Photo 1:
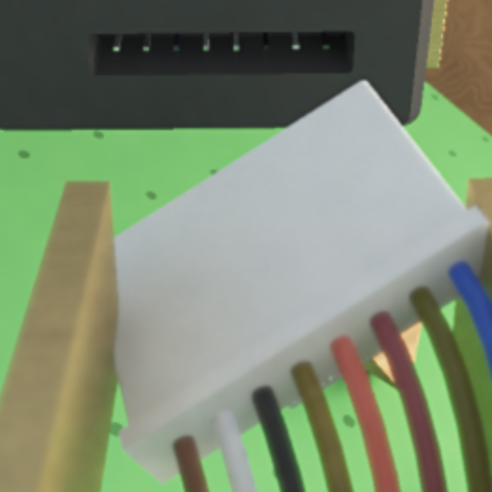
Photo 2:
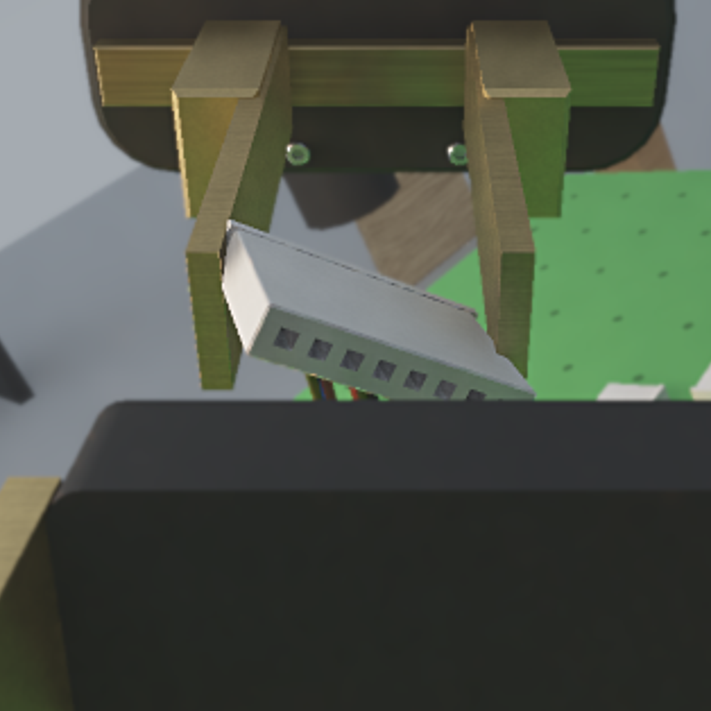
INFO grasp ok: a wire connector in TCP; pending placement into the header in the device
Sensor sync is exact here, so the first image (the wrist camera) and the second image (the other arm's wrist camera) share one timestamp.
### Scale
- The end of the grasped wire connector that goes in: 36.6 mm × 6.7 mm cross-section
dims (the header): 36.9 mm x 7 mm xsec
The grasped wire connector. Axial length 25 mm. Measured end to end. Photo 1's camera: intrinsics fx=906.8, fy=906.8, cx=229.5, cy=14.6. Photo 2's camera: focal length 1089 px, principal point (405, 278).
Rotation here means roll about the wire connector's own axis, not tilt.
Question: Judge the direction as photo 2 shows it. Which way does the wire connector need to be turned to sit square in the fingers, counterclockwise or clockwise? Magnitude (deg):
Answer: counterclockwise, 27 deg
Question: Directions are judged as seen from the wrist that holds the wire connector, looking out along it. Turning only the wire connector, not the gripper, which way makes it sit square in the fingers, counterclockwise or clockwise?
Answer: clockwise
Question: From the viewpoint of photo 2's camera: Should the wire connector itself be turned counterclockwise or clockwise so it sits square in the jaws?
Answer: counterclockwise
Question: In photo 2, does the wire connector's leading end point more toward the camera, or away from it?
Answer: toward
